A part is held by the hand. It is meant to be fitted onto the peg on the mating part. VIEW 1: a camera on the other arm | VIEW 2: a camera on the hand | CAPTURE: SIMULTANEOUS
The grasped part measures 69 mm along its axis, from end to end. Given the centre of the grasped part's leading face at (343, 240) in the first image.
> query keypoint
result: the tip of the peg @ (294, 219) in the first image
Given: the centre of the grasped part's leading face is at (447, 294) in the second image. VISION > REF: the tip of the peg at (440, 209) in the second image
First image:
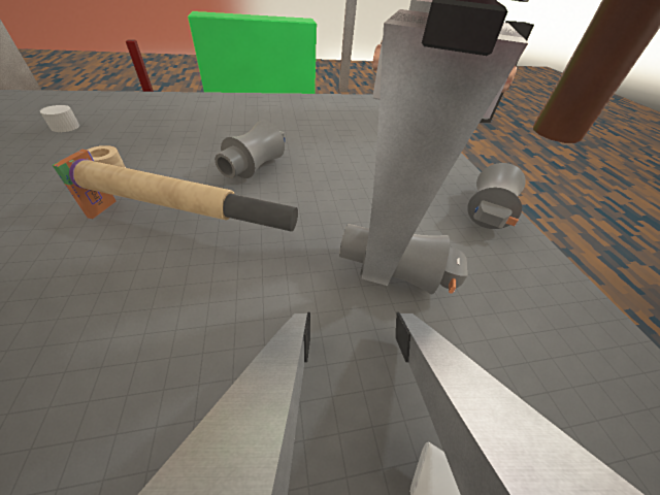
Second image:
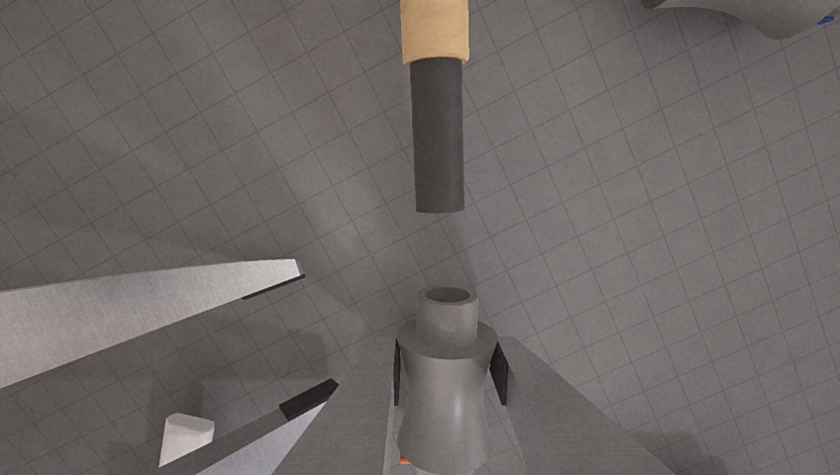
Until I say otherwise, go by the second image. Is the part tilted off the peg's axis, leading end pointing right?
Yes
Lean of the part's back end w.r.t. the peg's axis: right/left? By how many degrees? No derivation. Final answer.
3° left
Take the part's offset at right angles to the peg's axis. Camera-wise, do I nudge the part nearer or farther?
nearer
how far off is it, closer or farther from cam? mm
farther, 9.6 mm
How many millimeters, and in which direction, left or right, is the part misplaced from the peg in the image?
1.5 mm, right
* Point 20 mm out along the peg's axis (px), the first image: (327, 226)
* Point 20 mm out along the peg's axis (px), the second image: (442, 274)
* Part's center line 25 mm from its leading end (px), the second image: (445, 362)
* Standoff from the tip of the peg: 29.7 mm
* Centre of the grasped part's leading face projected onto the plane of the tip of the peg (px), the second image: (444, 205)
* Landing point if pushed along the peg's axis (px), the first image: (295, 229)
